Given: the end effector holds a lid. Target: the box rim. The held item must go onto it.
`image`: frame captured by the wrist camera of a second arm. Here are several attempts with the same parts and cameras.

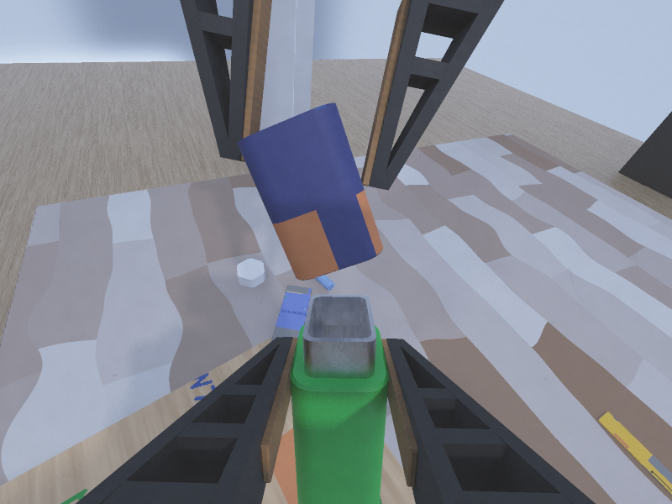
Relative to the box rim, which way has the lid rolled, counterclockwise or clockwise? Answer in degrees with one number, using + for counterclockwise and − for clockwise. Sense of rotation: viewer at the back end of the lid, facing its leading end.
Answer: -1
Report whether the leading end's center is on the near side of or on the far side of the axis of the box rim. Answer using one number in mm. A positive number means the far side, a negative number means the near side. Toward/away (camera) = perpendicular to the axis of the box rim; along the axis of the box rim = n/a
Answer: 5.6
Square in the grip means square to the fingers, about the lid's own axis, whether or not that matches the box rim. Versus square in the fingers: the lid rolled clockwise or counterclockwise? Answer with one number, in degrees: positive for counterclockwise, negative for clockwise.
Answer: 0
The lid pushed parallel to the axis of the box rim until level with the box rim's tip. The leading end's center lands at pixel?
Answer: (339, 302)

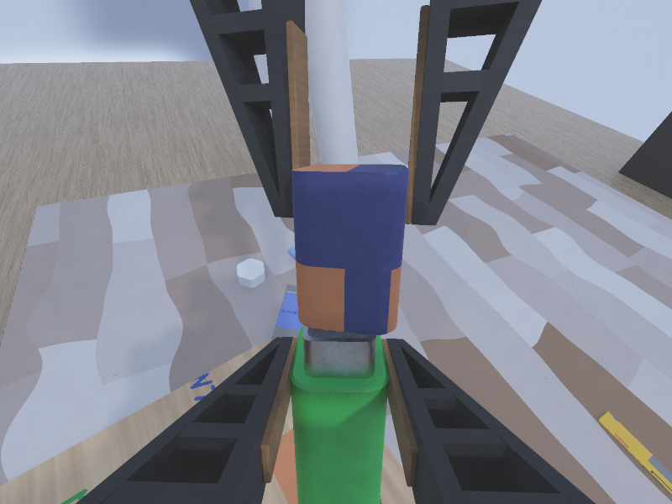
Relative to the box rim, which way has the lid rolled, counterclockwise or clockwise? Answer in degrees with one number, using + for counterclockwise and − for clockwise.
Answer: -9
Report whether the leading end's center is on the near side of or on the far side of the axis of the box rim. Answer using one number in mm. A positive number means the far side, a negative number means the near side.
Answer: -1.1
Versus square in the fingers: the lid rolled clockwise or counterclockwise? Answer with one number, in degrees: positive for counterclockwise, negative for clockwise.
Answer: 4
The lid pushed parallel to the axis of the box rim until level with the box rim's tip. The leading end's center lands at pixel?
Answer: (351, 318)

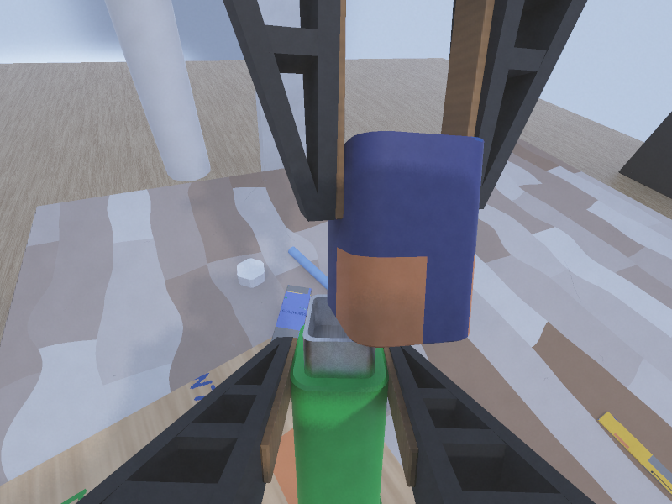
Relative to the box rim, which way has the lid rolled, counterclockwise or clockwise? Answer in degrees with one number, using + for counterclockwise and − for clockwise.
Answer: 13
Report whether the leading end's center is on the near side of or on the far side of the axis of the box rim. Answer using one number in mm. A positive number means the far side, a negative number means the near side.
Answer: -11.1
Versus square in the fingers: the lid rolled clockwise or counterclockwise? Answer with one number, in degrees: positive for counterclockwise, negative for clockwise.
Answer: -3
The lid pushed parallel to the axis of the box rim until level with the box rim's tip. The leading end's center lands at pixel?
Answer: (385, 350)

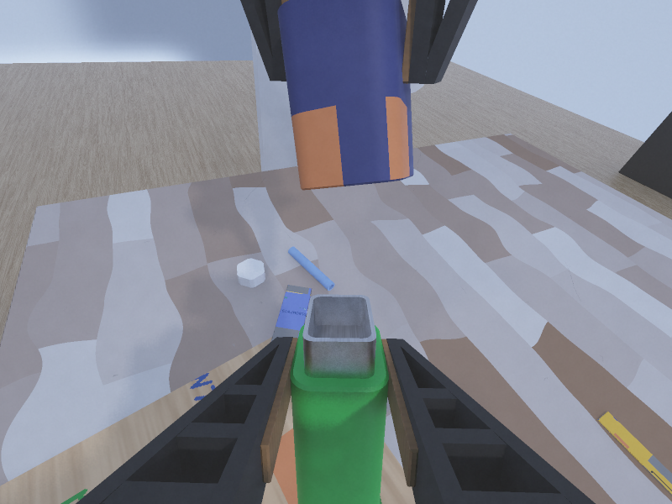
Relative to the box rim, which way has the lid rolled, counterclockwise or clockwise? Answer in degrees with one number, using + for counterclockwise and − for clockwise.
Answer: -19
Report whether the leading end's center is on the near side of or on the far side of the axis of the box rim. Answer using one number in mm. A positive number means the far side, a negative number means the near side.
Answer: 2.9
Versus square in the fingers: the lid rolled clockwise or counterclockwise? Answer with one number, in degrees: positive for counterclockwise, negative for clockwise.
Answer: 5
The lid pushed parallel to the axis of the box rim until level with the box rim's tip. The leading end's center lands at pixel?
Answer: (357, 308)

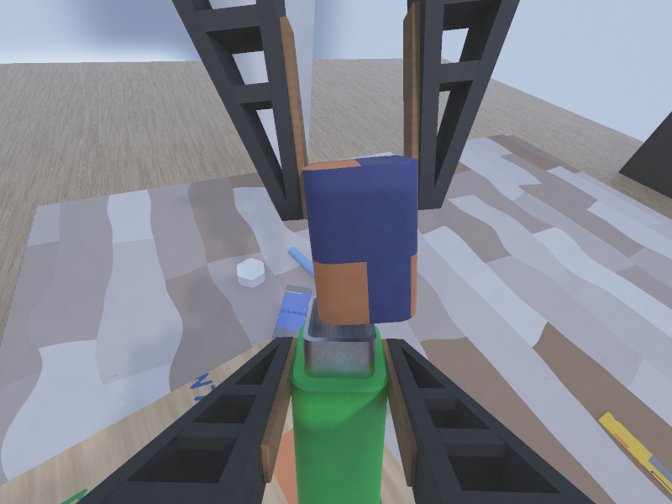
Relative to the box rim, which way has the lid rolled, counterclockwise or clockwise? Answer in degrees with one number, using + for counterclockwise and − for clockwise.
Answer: 0
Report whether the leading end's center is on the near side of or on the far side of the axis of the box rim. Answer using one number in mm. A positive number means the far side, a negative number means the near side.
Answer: 0.5
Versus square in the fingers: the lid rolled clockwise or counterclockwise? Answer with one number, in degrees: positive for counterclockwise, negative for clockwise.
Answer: 0
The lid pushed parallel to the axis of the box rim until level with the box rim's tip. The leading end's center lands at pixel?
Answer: (363, 314)

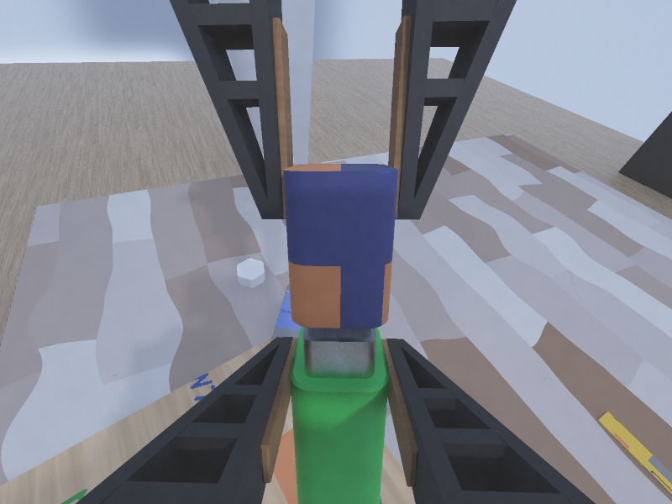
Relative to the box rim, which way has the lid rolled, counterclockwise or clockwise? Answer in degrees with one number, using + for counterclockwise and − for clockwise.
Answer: 0
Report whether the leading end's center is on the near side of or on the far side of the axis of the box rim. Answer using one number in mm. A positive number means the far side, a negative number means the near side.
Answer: 0.0
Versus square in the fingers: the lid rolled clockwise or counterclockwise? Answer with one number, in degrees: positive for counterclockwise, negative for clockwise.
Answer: 0
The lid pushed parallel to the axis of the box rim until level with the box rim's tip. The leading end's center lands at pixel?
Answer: (339, 314)

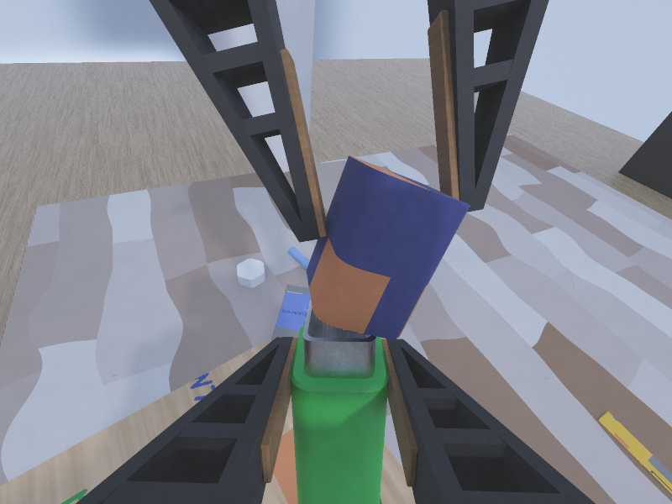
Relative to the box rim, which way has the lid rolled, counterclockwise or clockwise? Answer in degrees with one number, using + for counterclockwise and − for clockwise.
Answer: 11
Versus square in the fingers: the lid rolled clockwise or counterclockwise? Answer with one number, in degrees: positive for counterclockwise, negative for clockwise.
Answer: 11
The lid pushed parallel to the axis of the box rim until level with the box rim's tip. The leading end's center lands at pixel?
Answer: (348, 315)

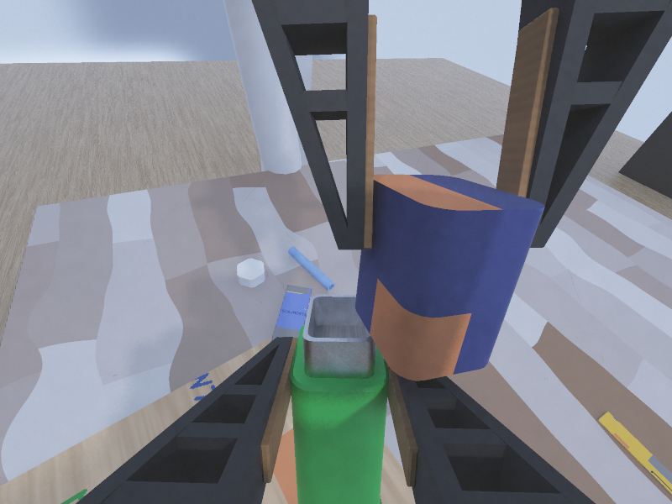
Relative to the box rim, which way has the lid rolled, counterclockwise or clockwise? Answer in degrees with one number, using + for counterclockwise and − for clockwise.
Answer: 17
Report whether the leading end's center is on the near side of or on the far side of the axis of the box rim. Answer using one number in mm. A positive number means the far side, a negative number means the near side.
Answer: -5.4
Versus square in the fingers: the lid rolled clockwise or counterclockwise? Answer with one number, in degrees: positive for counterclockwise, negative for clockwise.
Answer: 17
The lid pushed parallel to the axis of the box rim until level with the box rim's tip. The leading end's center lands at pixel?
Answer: (413, 336)
